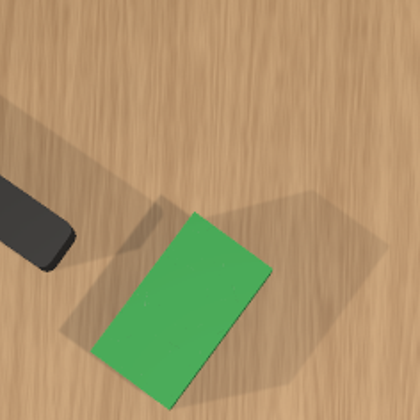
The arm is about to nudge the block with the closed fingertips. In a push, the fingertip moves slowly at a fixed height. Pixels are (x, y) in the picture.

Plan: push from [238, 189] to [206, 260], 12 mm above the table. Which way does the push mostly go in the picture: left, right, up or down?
down

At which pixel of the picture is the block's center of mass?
[182, 312]

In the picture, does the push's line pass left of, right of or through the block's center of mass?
Through it

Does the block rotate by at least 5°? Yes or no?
No
